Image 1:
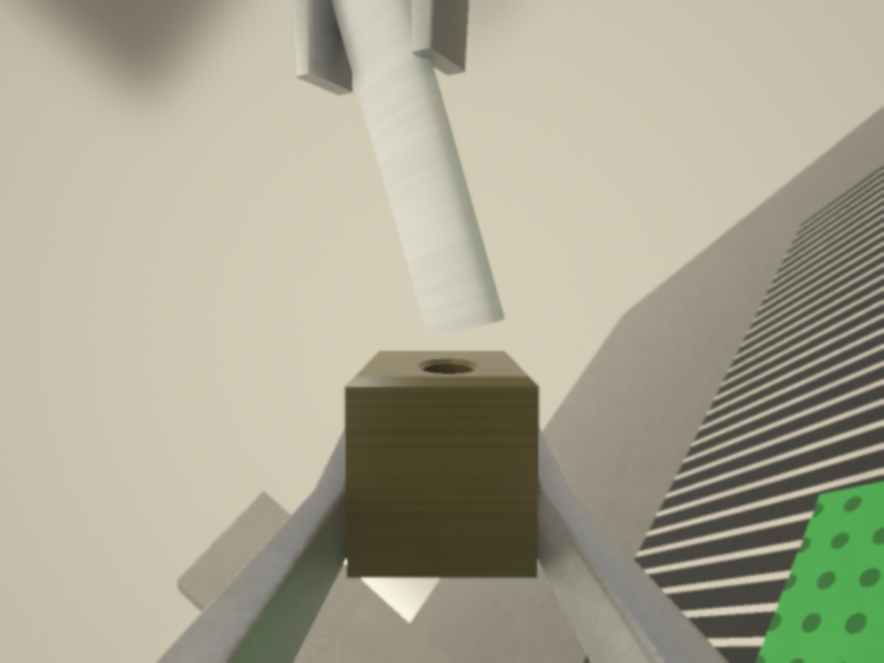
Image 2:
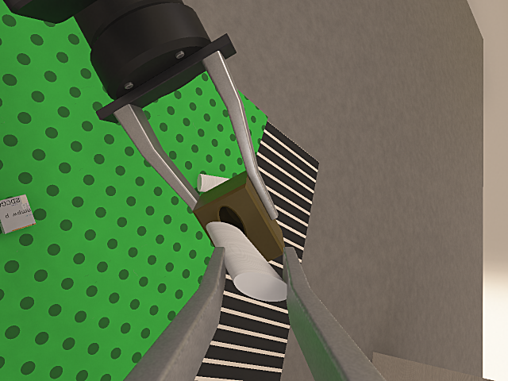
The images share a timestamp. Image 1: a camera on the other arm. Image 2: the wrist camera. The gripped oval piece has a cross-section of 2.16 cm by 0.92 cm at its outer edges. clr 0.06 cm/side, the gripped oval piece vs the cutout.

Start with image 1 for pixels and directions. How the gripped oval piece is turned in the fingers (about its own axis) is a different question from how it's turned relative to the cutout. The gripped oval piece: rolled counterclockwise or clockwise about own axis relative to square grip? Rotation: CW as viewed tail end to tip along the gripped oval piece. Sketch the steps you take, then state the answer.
Across its tip, its midline runs from (447, 334) to (481, 323)
Square in the fingers, that would run from (454, 332) to (474, 324)
So it's rolled about 21° clockwise
Answer: clockwise
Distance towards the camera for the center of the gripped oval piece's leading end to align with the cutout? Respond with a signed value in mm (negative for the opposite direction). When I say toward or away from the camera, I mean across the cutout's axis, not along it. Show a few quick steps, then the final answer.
Image 1: tip at (465, 328), cutout at (448, 365)
Image 2: tip at (225, 231), cutout at (232, 224)
Let g be the gap along the axis, d the offset away from image 1's camera, and s the offset to the right in image 1
s ≈ 3.4 mm
In image 1 it looks 7.4 mm out along the axis: 0.99 g + 0.13 d = 7.4
In image 2 it looks 4.2 mm out along the axis: 0.36 g + 0.74 d + 0.56 s = 4.2
Solving: g = 7.5 mm, d = -0.6 mm
Answer: -0.6
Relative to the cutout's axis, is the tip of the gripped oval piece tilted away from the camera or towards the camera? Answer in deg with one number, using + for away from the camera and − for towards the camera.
-1
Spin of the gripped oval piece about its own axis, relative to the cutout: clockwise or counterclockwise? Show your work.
Across its tip, its midline runs from (447, 334) to (481, 323)
Matched to the cutout, that would run from (442, 335) to (487, 322)
So it's rolled about 39° counterclockwise
Answer: counterclockwise
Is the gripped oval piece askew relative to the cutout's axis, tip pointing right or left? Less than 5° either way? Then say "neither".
right
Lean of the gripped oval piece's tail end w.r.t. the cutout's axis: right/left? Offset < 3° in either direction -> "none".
left
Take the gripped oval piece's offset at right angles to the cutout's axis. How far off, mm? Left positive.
-3.4 mm
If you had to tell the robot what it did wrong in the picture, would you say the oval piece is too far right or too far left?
I'd say it's too far right.
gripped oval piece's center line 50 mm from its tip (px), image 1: (395, 84)
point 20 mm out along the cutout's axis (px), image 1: (448, 265)
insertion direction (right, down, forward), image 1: [0.00, 1.00, 0.07]
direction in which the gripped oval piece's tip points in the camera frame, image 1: [0.28, 0.96, 0.04]
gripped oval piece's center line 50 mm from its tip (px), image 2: (247, 264)
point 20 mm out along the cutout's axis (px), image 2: (229, 239)
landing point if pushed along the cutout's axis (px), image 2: (226, 226)
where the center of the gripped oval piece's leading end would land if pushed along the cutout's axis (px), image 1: (464, 365)
